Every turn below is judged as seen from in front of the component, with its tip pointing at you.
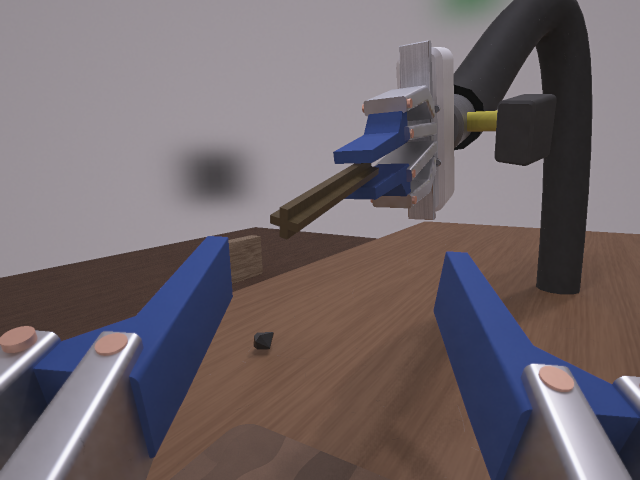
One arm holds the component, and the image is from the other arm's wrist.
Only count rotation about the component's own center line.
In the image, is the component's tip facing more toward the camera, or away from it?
Toward

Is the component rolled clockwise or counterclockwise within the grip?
Clockwise
